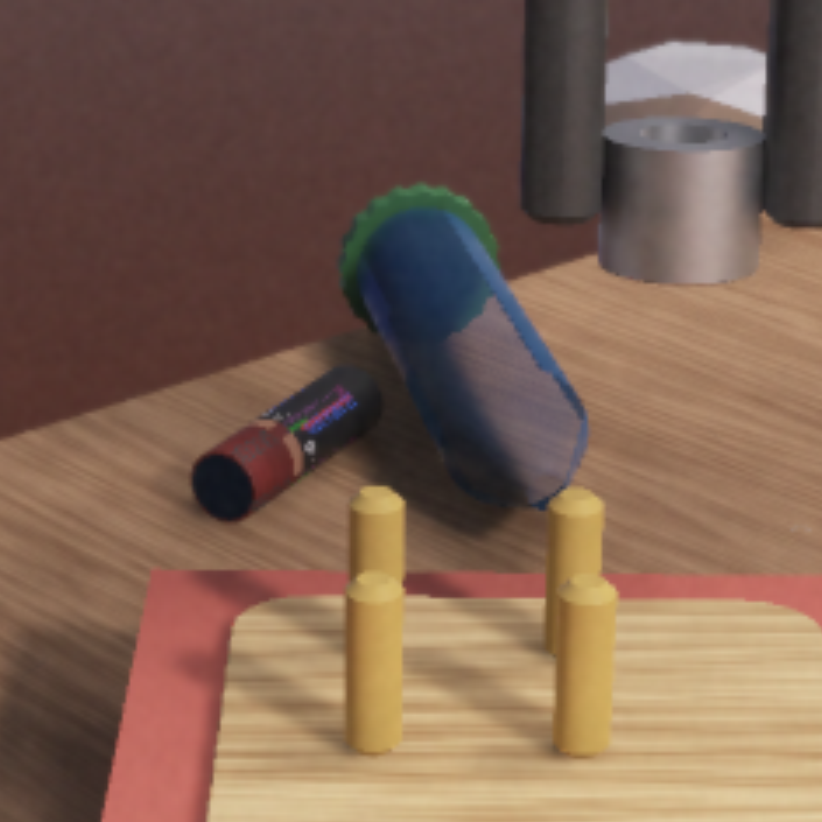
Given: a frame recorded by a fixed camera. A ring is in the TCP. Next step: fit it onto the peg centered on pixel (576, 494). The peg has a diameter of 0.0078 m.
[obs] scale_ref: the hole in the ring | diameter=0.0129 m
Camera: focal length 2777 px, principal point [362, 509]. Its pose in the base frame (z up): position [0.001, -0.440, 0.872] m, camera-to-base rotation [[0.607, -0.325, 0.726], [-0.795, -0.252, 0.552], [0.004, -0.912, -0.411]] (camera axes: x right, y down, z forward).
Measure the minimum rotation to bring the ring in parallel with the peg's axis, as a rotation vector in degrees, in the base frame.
[3, -4, 0]
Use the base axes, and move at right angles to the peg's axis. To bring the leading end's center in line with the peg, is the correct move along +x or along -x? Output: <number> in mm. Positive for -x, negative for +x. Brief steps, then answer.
Move right ≈ -13.1 mm, along [0.52, -0.85, 0.00]
Move farther from the camera ≈ -37.1 mm, along [0.85, 0.52, 0.00]
x: -13.1 × 0.52 + -37.1 × 0.85 = -38.3 mm
=> 38.3
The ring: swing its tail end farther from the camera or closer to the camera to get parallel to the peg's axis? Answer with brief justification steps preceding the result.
If it were straight, the ring would be seen about 71° from end-on
It's seen about 75° from end-on
Its tail end leans 75 - 71 = 4° farther from the camera, so its leading end points closer to the camera
=> Closer
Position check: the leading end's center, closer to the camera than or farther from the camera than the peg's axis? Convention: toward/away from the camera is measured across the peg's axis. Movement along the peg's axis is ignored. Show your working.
Leading end at [677, 264], peg at [576, 494]
Gap along the axis ≈ 21.7 mm
Pushed straight on, it lands at [670, 399]
Its miss has a component of 98.1 px farther from the camera
Scale that way ≈ 2.65 px/mm
Offset = 98.1 / 2.65 = 37.0 mm
=> Farther
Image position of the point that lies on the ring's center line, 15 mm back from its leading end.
[682, 166]
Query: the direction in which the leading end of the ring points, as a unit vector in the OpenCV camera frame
[-0.01, 0.94, 0.34]
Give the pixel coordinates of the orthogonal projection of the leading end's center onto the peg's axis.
[581, 349]
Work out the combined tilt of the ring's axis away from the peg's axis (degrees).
4 degrees
